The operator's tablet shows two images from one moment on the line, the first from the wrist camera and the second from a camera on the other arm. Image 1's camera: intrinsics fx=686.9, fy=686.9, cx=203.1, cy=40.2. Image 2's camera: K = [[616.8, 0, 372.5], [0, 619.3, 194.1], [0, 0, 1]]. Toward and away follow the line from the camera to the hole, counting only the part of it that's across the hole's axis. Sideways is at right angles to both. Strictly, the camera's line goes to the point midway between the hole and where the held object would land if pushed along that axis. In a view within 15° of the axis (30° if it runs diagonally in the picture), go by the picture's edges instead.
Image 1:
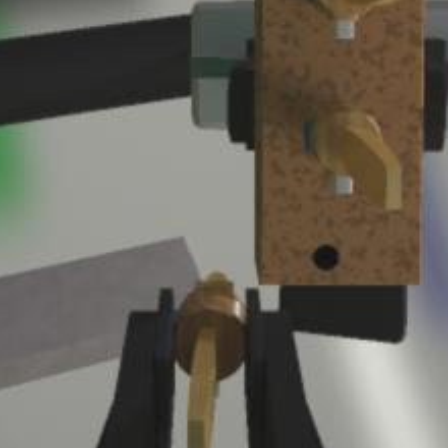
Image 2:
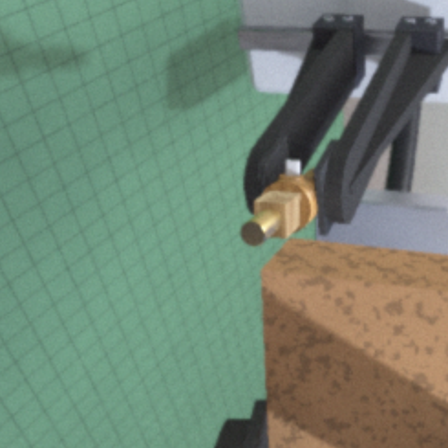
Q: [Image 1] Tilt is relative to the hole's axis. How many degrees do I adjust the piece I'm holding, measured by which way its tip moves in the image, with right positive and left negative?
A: -2°
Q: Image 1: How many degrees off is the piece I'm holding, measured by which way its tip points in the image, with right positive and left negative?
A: 2°
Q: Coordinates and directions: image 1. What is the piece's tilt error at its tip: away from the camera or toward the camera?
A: The tip is off by 6° away from the camera.
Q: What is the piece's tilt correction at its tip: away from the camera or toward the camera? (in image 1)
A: The tip needs 6° toward the camera.
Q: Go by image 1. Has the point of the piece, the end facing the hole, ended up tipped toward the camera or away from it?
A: Away from it
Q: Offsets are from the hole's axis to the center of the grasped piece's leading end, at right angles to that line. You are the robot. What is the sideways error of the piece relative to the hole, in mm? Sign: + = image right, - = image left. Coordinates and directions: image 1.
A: -24.9 mm
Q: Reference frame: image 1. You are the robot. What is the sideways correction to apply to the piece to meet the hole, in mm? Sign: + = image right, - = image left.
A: +24.9 mm
